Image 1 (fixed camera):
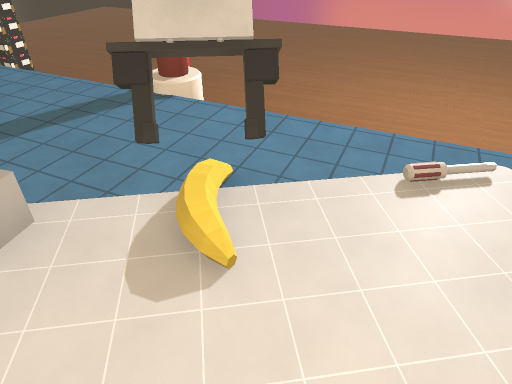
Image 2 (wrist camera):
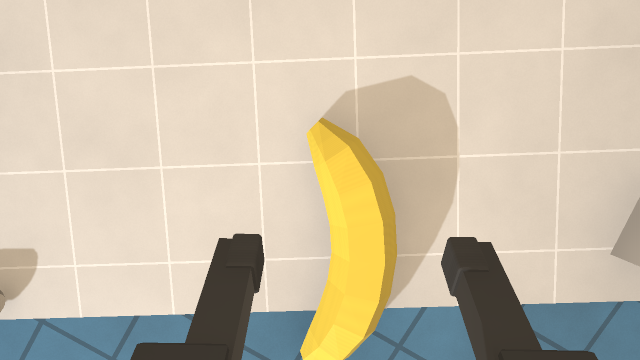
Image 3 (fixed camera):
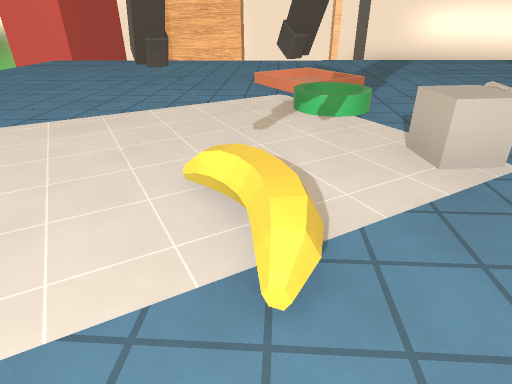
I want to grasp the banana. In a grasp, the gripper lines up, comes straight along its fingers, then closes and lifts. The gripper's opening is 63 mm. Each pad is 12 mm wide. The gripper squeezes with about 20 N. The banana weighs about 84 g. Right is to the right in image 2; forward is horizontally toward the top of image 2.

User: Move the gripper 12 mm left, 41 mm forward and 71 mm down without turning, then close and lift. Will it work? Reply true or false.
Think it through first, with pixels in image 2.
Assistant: Open fingertips: (262, 132) and (382, 134)
Their height above the table: 13 mm
Way in: clear.
The fingers overlap it by 19 mm from their tips.
They meet a corner or a slope.
That's too steep for friction to hold.
Answer: false
